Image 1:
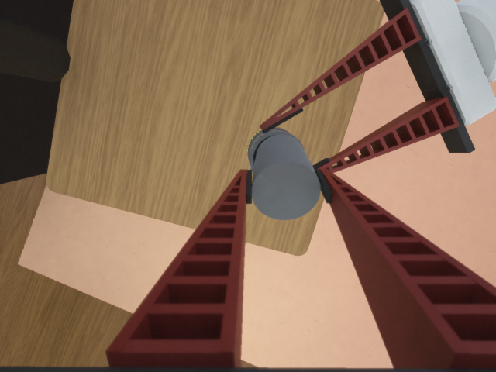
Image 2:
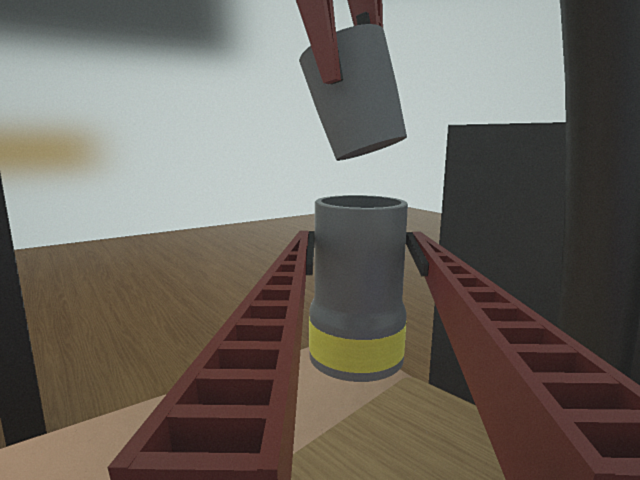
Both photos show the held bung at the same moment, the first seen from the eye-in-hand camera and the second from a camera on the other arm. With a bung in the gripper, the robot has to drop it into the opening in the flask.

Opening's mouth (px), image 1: (277, 159)
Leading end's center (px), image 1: (280, 156)
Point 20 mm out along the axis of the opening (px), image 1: (280, 162)
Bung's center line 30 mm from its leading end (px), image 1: (284, 182)
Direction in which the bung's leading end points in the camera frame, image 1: [0.01, -0.51, 0.86]
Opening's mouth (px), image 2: (360, 201)
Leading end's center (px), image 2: (371, 149)
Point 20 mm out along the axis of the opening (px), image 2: (362, 149)
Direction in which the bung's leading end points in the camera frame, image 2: [0.29, 0.95, 0.06]
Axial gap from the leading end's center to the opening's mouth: 20.3 mm
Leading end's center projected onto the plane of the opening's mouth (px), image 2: (369, 201)
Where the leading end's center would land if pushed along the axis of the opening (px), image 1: (277, 153)
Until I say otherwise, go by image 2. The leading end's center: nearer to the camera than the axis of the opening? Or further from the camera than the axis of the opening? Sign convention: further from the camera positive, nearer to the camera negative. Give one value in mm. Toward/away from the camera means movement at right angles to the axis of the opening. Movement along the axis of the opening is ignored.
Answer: -1.3
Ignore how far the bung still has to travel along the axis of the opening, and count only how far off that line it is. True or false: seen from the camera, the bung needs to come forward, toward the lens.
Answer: False
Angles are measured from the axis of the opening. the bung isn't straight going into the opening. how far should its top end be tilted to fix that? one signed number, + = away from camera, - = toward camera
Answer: -8°
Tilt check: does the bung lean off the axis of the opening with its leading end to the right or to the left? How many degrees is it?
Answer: Right, 18 deg
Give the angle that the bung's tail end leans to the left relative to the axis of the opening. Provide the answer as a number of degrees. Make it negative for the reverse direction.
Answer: 18
